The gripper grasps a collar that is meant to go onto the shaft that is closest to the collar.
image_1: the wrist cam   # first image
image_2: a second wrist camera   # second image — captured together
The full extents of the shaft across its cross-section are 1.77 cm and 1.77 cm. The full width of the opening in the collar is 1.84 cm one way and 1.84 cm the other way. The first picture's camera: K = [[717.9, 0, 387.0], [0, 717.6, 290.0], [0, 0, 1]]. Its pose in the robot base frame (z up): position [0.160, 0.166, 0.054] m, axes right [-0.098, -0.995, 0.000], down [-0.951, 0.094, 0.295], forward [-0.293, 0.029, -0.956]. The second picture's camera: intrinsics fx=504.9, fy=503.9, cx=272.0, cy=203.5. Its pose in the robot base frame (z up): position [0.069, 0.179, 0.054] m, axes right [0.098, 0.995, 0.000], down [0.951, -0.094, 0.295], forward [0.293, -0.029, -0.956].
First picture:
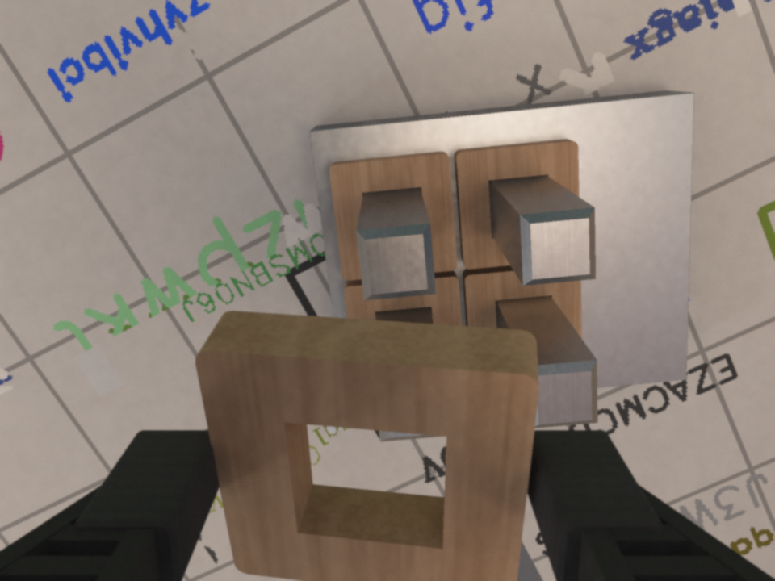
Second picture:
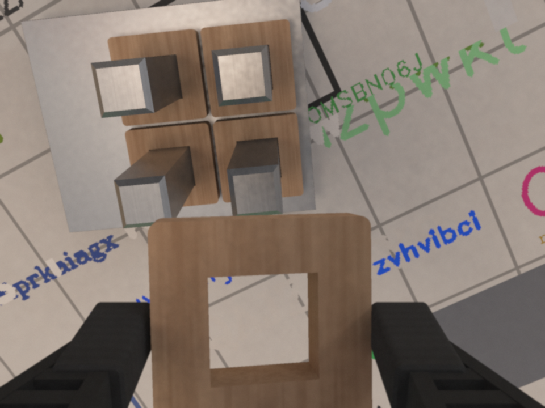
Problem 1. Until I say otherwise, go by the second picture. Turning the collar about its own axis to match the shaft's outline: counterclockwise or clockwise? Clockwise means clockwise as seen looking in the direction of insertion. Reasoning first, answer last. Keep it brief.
Across its leading end, its midline runs from (155, 322) to (356, 310)
Matched to the shaft, that would run from (156, 332) to (356, 300)
So it's rolled about 6° clockwise
Answer: Counterclockwise
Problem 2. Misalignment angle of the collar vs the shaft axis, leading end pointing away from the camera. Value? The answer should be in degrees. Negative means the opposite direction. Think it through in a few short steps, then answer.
Leading end at (258, 315)
10 mm back along its center line: (266, 332)
If it were straight, that would be at (257, 346)
The difference has a component of 13.5 px closer to the camera
At about 5.35 px/mm, that's 13.5 / 5.35 = 2.5 mm
Its tail end leans asin(2.5 / 10) = 14° that way, so its leading end points farther from the camera
Answer: 14
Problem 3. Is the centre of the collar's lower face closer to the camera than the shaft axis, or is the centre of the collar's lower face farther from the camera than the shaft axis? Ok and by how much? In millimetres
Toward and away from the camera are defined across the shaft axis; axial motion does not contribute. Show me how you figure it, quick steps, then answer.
The second picture: leading end at (258, 315), shaft at (255, 193)
The first picture: leading end at (377, 439), shaft at (396, 264)
Let g be the gap along the axis, d the offset away from the second picture's camera, and s the offset to the right in the second picture
s ≈ 3.4 mm
In the second picture it looks 22.2 mm out along the axis: 0.28 g + 0.96 d - 0.03 s = 22.2
In the first picture it looks 22.2 mm out along the axis: 0.26 g - 0.96 d - 0.13 s = 22.2
Solving: g = 83.2 mm, d = -1.0 mm
Answer: Closer, 1.0 mm
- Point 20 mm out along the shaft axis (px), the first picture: (397, 289)
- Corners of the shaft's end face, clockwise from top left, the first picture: (365, 239), (422, 234), (427, 289), (371, 294)
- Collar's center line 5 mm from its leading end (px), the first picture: (371, 467)
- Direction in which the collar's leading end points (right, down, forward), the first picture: [0.15, -0.51, 0.85]
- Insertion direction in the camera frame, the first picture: [0.00, -0.29, 0.96]
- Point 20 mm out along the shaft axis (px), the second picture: (252, 211)
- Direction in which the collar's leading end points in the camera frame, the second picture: [-0.15, -0.05, 0.99]
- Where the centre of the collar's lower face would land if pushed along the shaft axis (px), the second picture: (265, 191)
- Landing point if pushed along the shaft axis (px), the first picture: (382, 267)
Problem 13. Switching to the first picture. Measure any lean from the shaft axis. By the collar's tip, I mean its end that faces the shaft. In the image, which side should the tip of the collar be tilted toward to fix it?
Left
